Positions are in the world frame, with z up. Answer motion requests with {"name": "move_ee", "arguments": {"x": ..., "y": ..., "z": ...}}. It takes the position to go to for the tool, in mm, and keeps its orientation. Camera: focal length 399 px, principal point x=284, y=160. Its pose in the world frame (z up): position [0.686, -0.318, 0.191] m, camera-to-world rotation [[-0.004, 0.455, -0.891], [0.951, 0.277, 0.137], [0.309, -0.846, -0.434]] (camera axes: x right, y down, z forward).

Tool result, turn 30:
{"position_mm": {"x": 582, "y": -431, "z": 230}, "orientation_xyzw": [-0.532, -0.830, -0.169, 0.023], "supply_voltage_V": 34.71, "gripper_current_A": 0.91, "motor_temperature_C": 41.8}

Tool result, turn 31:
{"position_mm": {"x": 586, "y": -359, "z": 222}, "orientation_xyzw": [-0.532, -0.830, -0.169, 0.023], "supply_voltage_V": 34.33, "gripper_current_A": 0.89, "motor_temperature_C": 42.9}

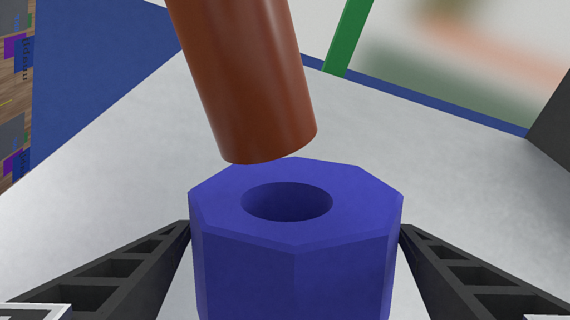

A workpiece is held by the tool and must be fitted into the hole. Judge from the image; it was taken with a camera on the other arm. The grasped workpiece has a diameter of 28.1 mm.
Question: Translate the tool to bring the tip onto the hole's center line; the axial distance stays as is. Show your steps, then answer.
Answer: Now at {"x": 586, "y": -359, "z": 222}
Move by {"x": -3, "y": 5, "z": 1}
x: 586 - 3 = 583
y: -359 + 5 = -354
z: 222 + 1 = 223
Answer: {"name": "move_ee", "arguments": {"x": 583, "y": -354, "z": 223}}
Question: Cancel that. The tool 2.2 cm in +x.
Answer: {"name": "move_ee", "arguments": {"x": 608, "y": -359, "z": 222}}
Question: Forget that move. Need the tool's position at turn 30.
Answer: {"x": 582, "y": -431, "z": 230}
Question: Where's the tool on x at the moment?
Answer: 586
